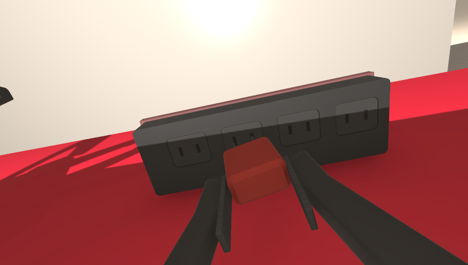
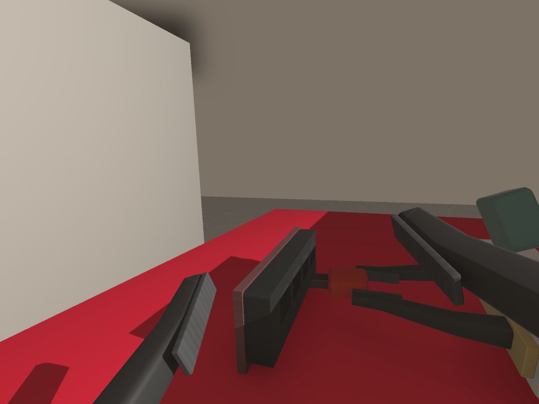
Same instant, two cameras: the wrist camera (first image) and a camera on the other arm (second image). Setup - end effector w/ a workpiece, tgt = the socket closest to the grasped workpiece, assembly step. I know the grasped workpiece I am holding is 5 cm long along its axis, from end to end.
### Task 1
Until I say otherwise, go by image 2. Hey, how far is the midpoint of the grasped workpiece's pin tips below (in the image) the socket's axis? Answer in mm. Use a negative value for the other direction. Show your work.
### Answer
Tip at (309, 280), socket at (297, 280)
Gap along the axis ≈ 12.0 mm
Pushed straight in, it lands at (297, 278)
Its miss has a component of 2.0 px toward the top of the picture
Scale that way ≈ 1.12 px/mm
Offset = 2.0 / 1.12 = 1.8 mm
Final answer: -1.8

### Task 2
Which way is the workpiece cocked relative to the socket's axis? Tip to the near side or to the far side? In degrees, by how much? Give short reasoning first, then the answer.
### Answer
If it were straight, the workpiece would be seen about 80° from end-on
It's seen about 85° from end-on
Its back end leans 85 - 80 = 5° to the far side, so its tip points to the near side
Final answer: Near side, 5°

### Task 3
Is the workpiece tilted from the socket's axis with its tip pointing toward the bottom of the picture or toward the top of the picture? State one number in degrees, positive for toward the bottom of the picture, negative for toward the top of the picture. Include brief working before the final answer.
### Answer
Tip at (309, 280)
30 mm back along its center line: (344, 282)
If it were straight, that would be at (344, 283)
The difference has a component of 1.6 px toward the top of the picture
At about 1.18 px/mm, that's 1.6 / 1.18 = 1.4 mm
Its back end leans asin(1.4 / 30) = 3° that way, so its tip points toward the bottom of the picture
Final answer: 3

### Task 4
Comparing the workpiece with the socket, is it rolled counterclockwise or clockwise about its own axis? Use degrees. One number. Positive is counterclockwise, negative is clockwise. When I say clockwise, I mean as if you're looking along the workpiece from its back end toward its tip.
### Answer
8
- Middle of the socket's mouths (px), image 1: (243, 139)
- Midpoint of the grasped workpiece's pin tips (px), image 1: (244, 143)
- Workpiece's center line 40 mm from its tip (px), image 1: (256, 174)
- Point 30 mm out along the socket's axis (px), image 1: (246, 159)
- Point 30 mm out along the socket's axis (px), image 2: (330, 284)
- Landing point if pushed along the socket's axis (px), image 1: (243, 137)

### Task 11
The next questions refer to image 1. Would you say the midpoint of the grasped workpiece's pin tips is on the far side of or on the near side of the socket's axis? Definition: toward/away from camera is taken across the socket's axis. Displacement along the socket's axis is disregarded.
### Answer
Near side

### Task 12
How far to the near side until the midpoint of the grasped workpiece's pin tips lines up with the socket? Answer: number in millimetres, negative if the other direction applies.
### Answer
-2.0
